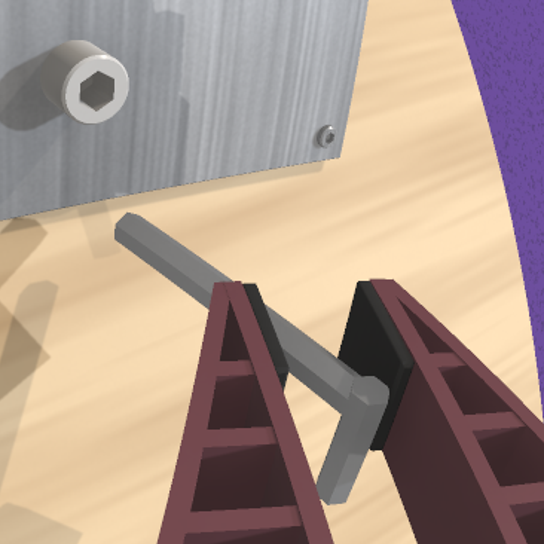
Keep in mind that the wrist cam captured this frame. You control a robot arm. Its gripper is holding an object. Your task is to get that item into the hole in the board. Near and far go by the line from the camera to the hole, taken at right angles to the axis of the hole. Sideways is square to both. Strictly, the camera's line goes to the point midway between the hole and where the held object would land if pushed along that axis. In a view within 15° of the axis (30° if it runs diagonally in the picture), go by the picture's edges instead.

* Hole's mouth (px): (97, 91)
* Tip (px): (125, 226)
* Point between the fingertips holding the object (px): (297, 325)
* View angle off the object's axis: 51°
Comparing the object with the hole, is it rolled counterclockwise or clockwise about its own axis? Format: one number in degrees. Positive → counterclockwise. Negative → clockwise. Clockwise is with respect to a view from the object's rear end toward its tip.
3
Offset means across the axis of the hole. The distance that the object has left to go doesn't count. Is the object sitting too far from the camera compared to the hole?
Yes
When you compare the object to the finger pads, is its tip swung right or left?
Left
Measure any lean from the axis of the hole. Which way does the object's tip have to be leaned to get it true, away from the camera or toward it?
Away
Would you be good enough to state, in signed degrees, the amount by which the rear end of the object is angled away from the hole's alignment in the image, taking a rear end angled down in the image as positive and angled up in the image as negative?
-7°
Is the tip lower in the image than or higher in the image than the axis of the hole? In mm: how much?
Lower, 11.9 mm
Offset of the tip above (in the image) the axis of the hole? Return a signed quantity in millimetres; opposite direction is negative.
-11.9
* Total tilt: 12°
